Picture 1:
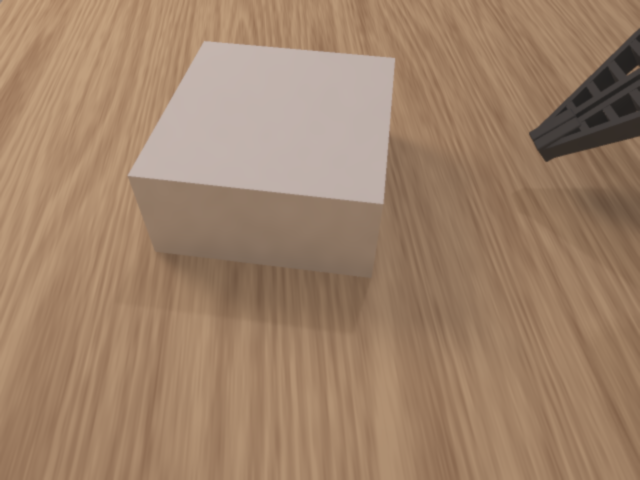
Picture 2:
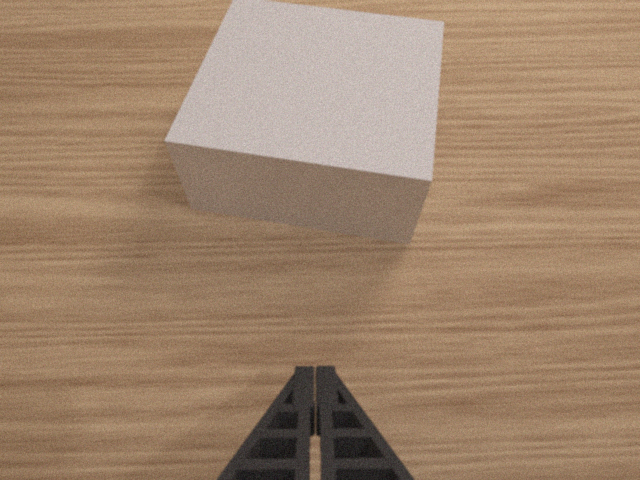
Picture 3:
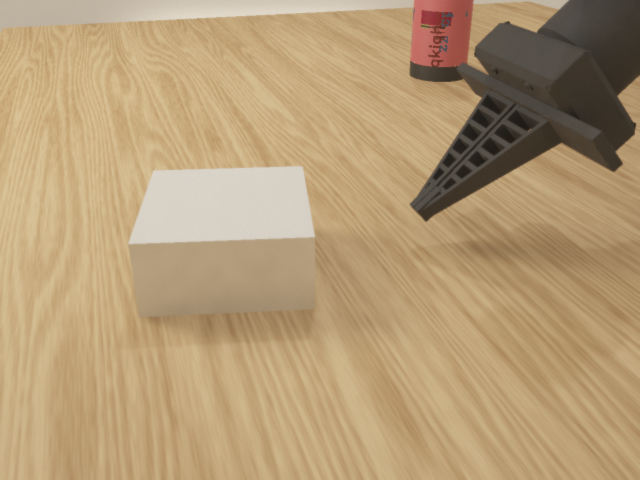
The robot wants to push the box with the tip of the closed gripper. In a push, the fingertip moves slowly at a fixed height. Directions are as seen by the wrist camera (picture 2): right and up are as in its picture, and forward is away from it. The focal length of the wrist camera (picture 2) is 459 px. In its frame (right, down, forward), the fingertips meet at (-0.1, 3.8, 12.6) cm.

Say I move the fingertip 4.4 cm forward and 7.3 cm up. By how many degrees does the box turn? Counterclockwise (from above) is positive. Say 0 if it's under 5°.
0
